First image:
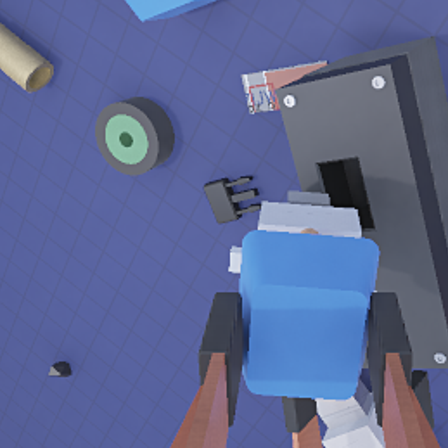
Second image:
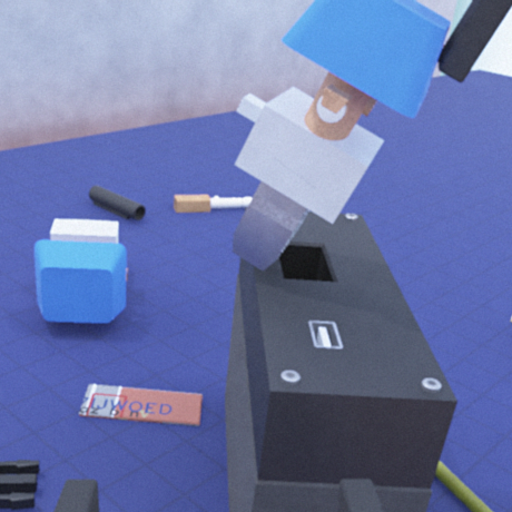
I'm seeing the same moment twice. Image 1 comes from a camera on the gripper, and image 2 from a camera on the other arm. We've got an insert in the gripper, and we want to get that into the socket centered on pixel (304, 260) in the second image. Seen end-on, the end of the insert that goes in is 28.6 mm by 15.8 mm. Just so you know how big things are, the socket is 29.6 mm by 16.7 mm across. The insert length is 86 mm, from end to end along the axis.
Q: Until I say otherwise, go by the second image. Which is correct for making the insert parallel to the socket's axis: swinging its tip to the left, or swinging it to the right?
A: right
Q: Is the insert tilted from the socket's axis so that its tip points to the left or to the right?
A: left
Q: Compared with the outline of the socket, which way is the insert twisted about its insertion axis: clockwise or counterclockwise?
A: It's twisted clockwise.
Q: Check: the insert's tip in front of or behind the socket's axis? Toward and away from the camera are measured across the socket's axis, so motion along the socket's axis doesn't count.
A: in front
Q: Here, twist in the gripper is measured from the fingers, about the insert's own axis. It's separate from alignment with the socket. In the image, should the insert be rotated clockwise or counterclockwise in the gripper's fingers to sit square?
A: counterclockwise
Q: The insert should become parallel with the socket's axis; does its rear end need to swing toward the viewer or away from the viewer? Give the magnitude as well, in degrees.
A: away, 3°
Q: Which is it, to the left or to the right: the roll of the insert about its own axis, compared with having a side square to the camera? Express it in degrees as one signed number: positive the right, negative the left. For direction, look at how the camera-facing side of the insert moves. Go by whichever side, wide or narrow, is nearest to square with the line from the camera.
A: -4
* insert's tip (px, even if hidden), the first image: [305, 218]
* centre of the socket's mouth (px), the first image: [345, 196]
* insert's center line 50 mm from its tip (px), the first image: [305, 279]
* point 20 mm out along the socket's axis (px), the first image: [329, 215]
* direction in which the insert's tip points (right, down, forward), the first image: [0.00, -0.33, 0.94]
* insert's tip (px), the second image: [256, 250]
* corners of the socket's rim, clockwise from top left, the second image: [276, 241], [322, 244], [334, 280], [284, 277]
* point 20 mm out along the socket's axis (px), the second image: [312, 205]
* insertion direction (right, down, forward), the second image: [-0.08, 0.86, 0.51]
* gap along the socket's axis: 4.8 mm
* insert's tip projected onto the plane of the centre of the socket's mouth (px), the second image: [255, 263]
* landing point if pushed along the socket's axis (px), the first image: [309, 213]
